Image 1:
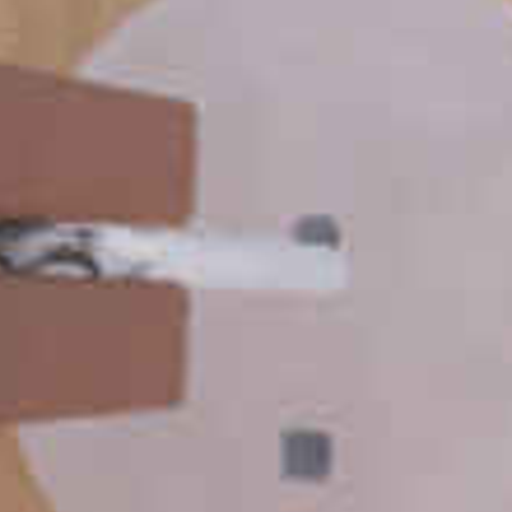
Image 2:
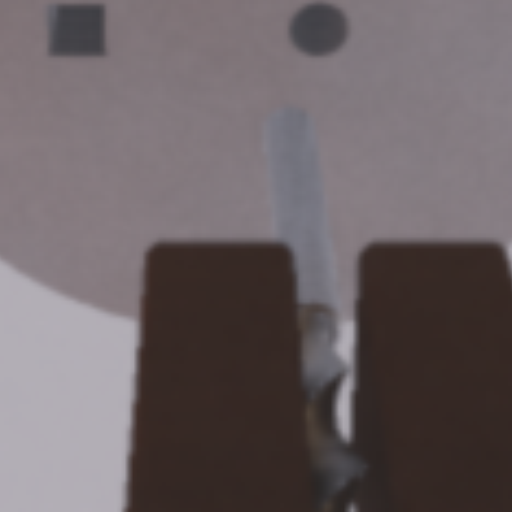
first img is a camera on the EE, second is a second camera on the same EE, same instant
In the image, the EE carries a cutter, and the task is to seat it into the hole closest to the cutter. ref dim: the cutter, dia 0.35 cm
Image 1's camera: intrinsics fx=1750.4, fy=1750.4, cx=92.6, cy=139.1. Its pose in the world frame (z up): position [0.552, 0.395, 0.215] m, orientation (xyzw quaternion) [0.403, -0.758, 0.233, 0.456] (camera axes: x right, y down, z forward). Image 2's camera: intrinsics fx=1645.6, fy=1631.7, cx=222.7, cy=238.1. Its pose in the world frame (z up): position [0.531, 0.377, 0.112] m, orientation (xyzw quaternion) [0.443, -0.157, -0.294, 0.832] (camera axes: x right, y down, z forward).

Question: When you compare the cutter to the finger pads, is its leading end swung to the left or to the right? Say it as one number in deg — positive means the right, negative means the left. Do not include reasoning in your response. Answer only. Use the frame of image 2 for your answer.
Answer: -1
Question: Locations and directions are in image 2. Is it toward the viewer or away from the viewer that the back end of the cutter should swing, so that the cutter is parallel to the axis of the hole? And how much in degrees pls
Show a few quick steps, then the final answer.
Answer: Leading end at (289, 127)
30 mm back along its center line: (316, 365)
If it were straight, that would be at (309, 409)
The difference has a component of 41.6 px toward the viewer
At about 14.69 px/mm, that's 41.6 / 14.69 = 2.8 mm
Its back end leans asin(2.8 / 30) = 5° that way, so its leading end points away from the viewer
=> 5° away
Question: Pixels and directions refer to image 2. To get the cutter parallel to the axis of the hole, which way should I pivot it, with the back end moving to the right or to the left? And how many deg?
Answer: 1° left
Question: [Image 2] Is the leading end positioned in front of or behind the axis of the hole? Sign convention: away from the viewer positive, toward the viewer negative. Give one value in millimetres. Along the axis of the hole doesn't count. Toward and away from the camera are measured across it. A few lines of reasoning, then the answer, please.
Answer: Image 2: leading end at (289, 127), hole at (318, 29)
Image 1: leading end at (328, 269), hole at (314, 239)
Let g be the gap along the axis, d the offset away from image 2's camera, and s the offset to the right in image 2
s ≈ -2.7 mm
In image 2 it looks 6.4 mm out along the axis: 0.45 g + 0.89 d + 0.02 s = 6.4
In image 1 it looks -1.2 mm out along the axis: 0.36 g - 0.92 d + 0.14 s = -1.2
Solving: g = 7.1 mm, d = 3.7 mm
=> 3.7
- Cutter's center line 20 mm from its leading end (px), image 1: (192, 259)
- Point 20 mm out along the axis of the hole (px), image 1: (210, 230)
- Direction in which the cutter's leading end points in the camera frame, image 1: [0.55, 0.09, 0.83]
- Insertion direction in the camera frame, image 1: [0.47, 0.08, 0.88]
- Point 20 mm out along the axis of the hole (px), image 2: (335, 178)
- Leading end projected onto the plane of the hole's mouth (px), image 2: (285, 78)
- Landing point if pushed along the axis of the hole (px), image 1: (360, 270)
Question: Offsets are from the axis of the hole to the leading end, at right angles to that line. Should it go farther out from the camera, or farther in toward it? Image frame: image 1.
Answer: Farther out from the camera, 4.0 mm.
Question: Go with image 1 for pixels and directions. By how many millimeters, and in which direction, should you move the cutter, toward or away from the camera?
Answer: 4.0 mm away from the camera
